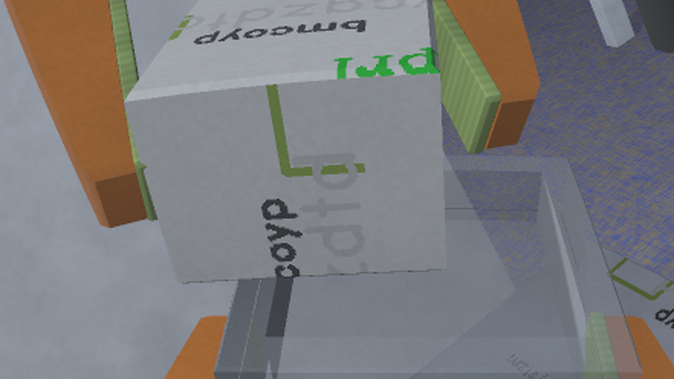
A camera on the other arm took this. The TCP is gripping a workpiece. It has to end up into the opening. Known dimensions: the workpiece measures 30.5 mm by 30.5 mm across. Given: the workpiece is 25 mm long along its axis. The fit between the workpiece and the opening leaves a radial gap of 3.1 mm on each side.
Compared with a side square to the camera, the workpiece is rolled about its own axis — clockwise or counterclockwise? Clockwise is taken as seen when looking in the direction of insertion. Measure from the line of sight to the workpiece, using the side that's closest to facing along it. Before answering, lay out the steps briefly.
Across its leading end, its midline runs from (211,211) to (435,198)
Square to the camera, that would run from (209,222) to (433,187)
So it's rolled about 10° clockwise
Answer: clockwise

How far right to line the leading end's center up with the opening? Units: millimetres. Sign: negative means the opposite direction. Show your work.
Leading end at (321,204), opening at (425,240)
Gap along the axis ≈ 5.1 mm
Pushed straight in, it lands at (323,236)
Its miss has a component of 101.7 px left
Scale that way ≈ 7.67 px/mm
Offset = 101.7 / 7.67 = 13.3 mm
Answer: 13.3

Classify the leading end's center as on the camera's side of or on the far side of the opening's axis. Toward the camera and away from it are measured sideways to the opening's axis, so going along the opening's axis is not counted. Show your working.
Leading end at (321,204), opening at (425,240)
Gap along the axis ≈ 5.1 mm
Pushed straight in, it lands at (323,236)
Its miss has a component of 6.9 px away from the camera
Scale that way ≈ 4.42 px/mm
Offset = 6.9 / 4.42 = 1.6 mm
Answer: far side

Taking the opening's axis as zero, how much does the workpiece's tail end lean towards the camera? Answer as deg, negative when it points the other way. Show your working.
Leading end at (321,204)
20 mm back along its center line: (300,59)
If it were straight, that would be at (310,57)
The difference has a component of 1.0 px towards the camera
At about 3.2 px/mm, that's 1.0 / 3.2 = 0.3 mm
Its tail end leans asin(0.3 / 20) = 1° that way, so its leading end points away from the camera
Answer: 1

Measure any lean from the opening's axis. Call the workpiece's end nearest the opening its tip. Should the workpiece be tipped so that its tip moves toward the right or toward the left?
Its tip should move toward the left.

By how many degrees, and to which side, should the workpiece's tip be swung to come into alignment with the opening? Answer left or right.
3 degrees, left

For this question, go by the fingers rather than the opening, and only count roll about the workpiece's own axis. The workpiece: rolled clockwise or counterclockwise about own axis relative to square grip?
clockwise

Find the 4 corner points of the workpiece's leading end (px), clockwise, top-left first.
(232,155), (432,142), (439,270), (186,283)

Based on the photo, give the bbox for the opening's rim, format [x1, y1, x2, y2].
[265, 170, 590, 337]

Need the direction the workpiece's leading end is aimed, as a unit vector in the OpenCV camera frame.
[0.06, 0.71, 0.70]
